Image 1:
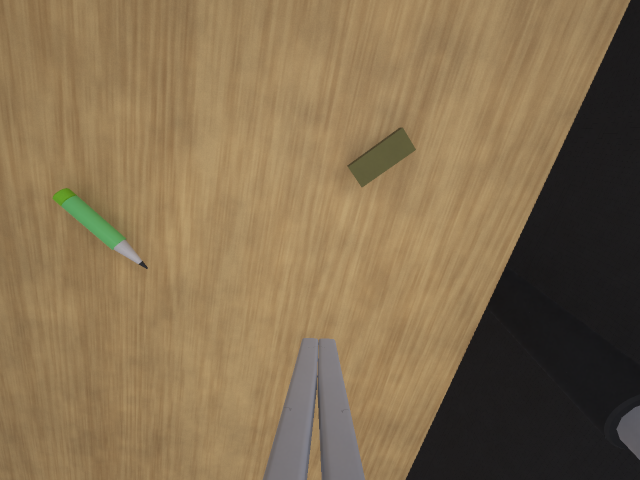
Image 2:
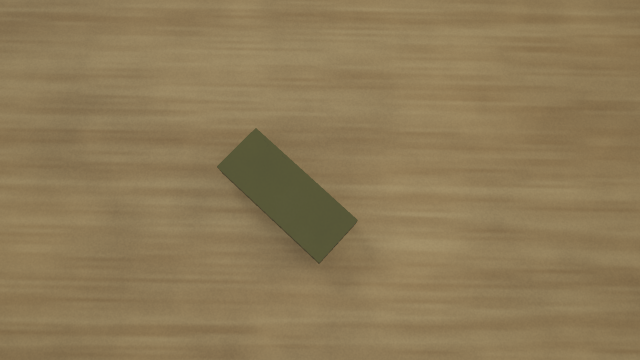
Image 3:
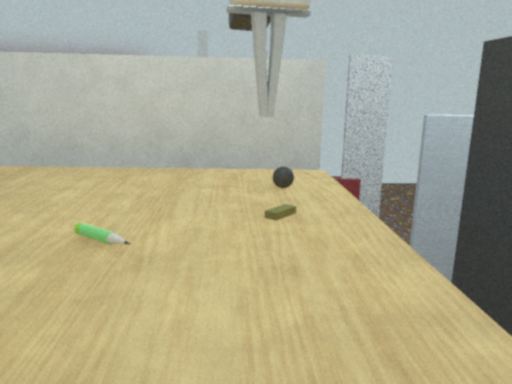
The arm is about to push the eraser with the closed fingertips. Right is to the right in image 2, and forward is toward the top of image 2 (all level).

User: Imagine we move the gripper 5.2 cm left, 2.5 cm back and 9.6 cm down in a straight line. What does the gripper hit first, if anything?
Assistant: Nothing
